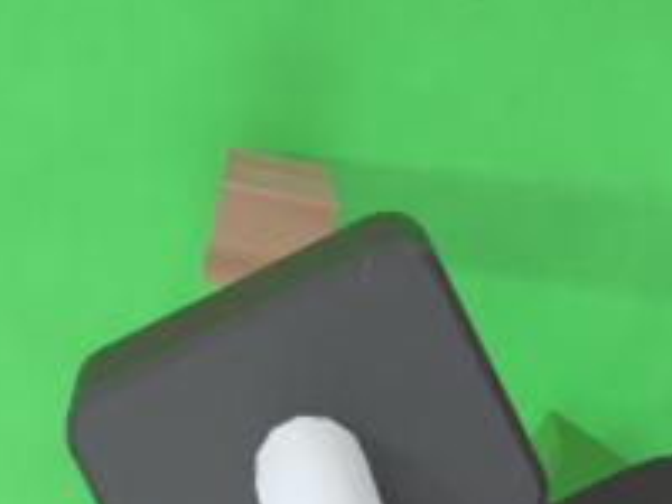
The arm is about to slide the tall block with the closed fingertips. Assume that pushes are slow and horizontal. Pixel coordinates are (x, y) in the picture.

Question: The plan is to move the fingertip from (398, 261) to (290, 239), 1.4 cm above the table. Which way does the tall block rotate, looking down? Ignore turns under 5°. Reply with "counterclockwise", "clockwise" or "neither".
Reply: clockwise

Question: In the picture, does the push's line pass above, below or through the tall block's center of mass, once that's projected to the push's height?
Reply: Below it

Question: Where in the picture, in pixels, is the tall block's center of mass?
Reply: (268, 218)
